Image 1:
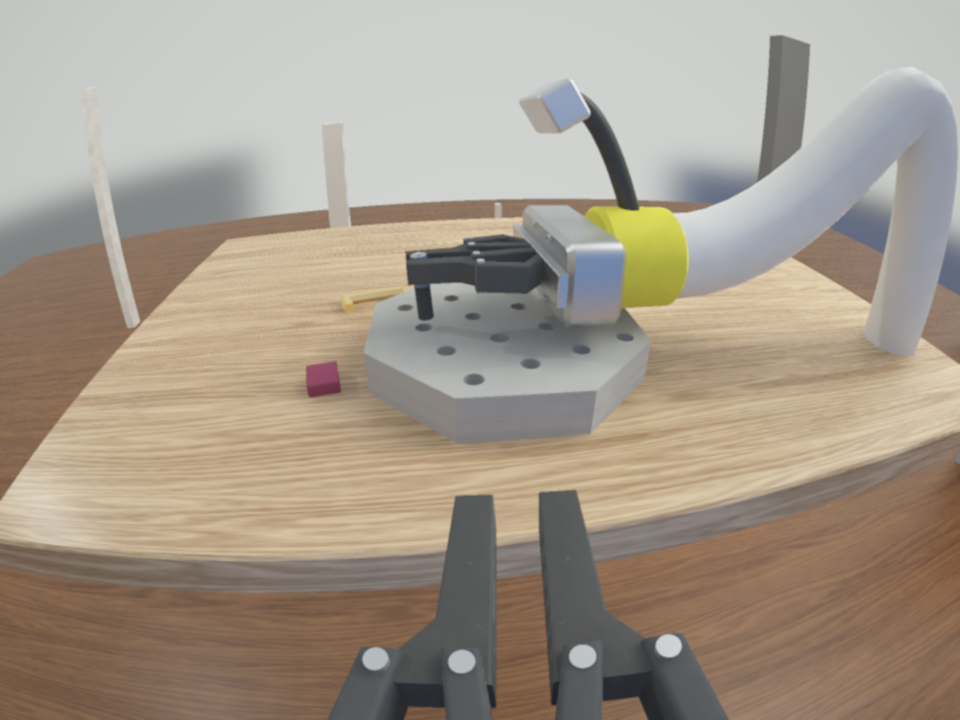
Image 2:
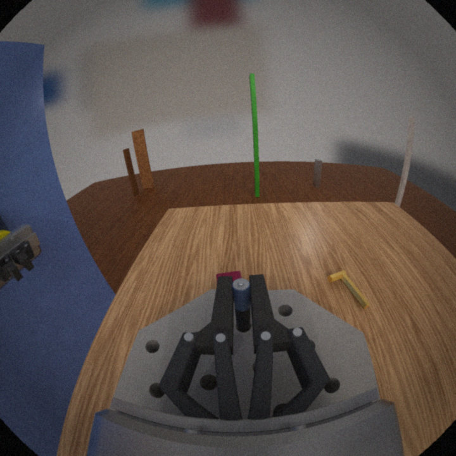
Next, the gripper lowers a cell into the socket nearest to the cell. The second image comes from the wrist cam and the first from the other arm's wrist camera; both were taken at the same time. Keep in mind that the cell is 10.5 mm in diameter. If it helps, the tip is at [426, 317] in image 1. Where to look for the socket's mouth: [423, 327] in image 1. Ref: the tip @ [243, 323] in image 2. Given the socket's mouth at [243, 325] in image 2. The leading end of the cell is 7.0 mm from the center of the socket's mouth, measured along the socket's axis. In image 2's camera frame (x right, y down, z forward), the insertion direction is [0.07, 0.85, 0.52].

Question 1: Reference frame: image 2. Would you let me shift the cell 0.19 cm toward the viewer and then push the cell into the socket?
No. That move goes the wrong way. Swing the cell's back end 3.9 deg toward the viewer, pivoting on its tip. Shift the cell 0.19 cm away from the viewer. Then push it straight in.
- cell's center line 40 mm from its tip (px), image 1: [419, 260]
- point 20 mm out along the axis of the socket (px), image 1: [422, 299]
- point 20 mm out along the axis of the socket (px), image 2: [243, 312]
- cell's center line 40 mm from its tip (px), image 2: [241, 288]
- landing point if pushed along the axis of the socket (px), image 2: [243, 327]
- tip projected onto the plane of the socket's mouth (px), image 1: [426, 327]
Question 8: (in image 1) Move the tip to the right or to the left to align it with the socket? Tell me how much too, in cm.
left, 0.19 cm
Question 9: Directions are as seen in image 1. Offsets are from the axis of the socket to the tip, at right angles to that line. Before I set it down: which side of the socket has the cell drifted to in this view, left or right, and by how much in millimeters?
Right, 1.9 millimeters
